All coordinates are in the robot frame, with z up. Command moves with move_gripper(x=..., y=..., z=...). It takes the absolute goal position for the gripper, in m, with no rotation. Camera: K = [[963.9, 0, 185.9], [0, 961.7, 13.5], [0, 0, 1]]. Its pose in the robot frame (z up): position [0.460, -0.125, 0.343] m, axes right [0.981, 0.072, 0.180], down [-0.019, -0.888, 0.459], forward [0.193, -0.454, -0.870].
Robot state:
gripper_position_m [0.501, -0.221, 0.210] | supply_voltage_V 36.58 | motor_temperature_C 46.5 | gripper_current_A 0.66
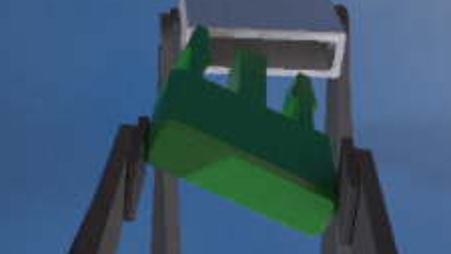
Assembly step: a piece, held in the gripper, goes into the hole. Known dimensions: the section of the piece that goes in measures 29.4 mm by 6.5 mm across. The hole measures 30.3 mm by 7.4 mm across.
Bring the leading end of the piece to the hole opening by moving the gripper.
move_gripper(x=0.506, y=-0.221, z=0.207)
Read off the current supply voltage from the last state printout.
36.58 V
